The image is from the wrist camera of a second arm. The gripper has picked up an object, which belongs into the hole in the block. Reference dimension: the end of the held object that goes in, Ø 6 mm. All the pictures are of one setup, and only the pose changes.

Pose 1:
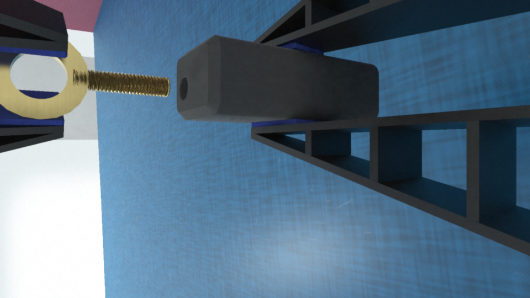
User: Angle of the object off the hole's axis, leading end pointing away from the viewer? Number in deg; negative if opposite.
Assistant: 0

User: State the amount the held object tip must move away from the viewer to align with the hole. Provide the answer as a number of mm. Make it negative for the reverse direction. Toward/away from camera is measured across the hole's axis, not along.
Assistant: +0.3

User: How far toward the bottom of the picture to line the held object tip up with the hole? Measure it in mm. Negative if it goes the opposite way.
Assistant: -0.2
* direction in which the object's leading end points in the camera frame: [0.84, 0.00, 0.54]

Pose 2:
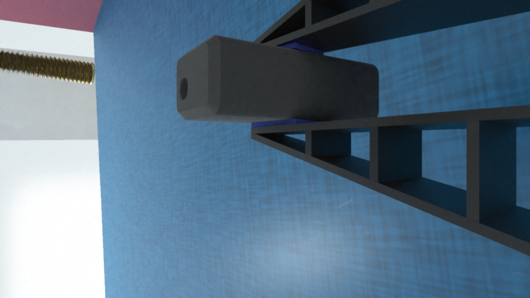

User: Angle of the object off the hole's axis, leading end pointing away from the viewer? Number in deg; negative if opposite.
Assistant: +4

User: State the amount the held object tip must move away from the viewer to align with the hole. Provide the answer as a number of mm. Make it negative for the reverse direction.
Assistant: +0.3

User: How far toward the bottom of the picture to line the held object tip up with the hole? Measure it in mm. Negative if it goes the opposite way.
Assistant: +1.6
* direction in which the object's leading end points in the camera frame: [0.79, 0.04, 0.61]

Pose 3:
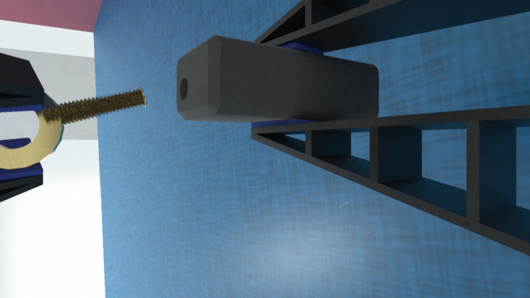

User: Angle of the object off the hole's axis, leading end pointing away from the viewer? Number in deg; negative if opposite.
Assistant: -10

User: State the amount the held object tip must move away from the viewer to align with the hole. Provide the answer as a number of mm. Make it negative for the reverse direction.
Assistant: +3.9

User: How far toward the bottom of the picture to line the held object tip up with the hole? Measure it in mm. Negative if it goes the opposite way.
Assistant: -3.3
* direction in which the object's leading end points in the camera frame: [0.91, -0.27, 0.32]
